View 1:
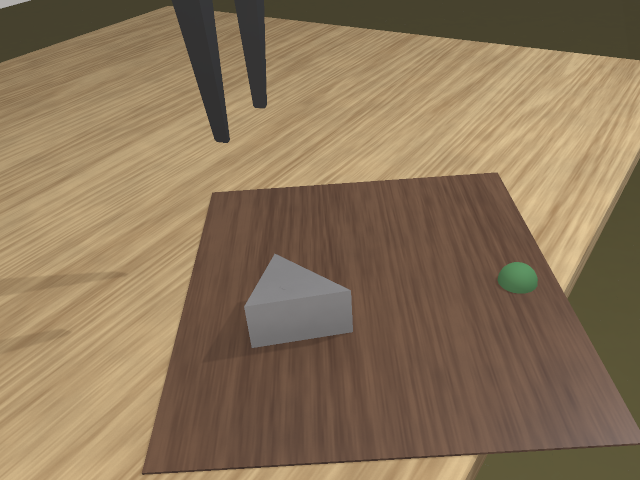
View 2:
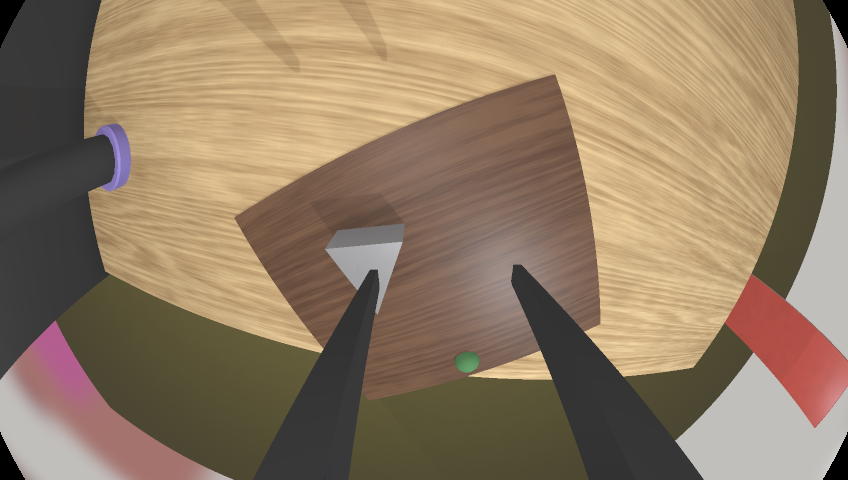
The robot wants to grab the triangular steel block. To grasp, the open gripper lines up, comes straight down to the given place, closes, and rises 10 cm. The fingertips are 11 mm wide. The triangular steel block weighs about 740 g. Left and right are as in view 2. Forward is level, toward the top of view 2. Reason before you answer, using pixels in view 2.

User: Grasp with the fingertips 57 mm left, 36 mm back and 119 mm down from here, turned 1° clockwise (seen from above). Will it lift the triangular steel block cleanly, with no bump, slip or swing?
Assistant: Open fingertips: (335, 241) and (403, 240)
Their height above the table: 20 mm
Way in: a finger hits the triangular steel block at (326, 250).
Answer: No
